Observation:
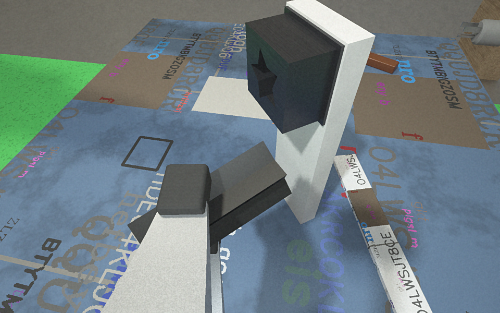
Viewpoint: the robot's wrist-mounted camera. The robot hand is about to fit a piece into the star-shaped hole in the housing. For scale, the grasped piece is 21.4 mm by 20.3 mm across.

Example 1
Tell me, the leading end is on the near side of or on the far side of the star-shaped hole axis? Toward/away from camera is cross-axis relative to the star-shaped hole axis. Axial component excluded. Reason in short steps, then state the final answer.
Leading end at (274, 165), star-shaped hole at (264, 79)
Gap along the axis ≈ 15.3 mm
Pushed straight in, it lands at (312, 150)
Its miss has a component of 23.9 px to the near side
Scale that way ≈ 1.11 px/mm
Offset = 23.9 / 1.11 = 21.5 mm
Final answer: near side
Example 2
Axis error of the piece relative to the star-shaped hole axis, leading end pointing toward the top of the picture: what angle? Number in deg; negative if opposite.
12
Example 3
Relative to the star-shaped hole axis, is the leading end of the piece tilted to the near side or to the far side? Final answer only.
near side
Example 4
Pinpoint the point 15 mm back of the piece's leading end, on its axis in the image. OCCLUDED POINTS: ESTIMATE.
(237, 189)
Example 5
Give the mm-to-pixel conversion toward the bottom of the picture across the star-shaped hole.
2.4
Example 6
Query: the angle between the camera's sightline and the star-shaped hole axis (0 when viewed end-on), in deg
67
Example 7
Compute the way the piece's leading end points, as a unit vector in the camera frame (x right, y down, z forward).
[0.84, -0.52, 0.11]
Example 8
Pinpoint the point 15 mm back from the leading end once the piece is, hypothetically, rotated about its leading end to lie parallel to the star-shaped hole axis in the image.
(234, 181)
